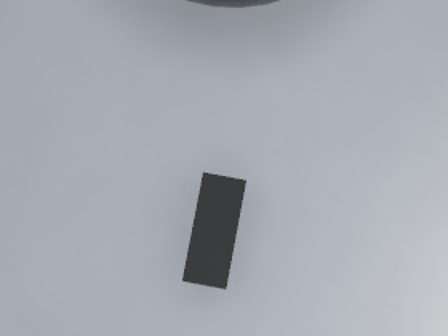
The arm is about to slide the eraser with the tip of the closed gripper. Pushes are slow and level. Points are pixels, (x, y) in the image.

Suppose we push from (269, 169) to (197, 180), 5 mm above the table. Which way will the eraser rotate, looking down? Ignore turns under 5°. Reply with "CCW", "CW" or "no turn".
CCW
